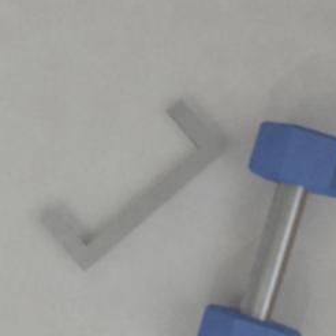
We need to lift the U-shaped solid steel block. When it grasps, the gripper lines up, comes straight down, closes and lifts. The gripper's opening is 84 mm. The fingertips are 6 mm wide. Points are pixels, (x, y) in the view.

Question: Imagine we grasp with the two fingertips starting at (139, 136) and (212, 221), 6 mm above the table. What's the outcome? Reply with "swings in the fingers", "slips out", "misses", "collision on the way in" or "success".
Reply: success
